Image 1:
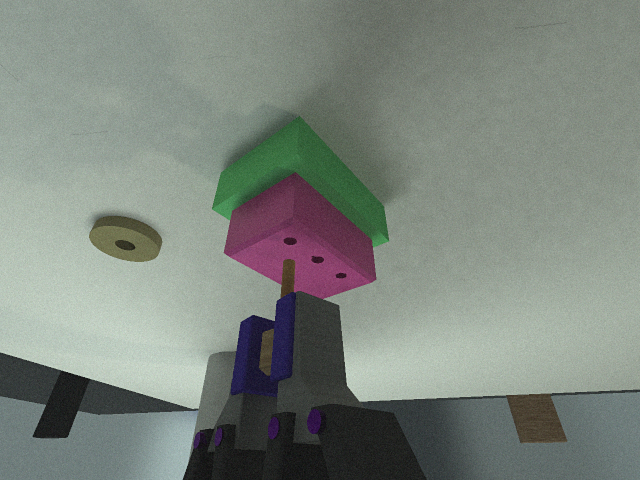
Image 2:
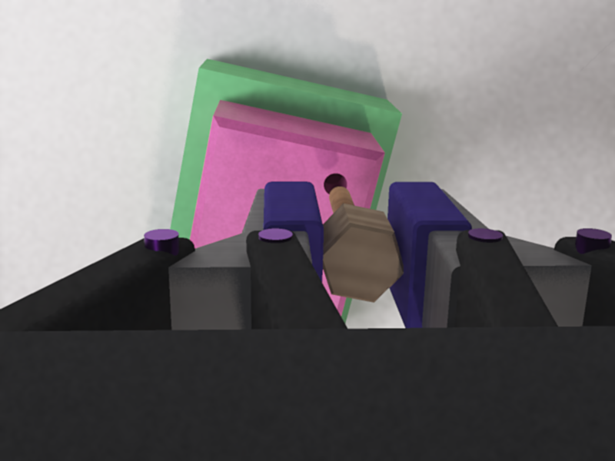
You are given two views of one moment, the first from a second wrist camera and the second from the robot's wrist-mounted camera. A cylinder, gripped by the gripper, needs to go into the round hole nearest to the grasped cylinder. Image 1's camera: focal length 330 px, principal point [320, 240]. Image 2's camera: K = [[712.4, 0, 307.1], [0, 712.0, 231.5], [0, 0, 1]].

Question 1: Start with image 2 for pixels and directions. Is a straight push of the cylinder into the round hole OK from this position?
Yes. It's lined up and straight, so slide it straight in.
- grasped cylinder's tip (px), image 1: [289, 262]
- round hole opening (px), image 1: [290, 241]
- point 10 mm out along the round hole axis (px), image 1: [288, 263]
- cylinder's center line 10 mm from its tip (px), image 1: [287, 286]
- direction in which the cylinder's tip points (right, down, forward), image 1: [0.00, -0.81, 0.58]
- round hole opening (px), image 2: [335, 184]
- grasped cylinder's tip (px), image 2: [339, 196]
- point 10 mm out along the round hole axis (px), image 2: [339, 196]
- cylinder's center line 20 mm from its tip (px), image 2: [349, 226]
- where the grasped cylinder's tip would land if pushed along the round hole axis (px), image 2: [335, 185]
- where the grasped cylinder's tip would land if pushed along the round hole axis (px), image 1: [290, 241]
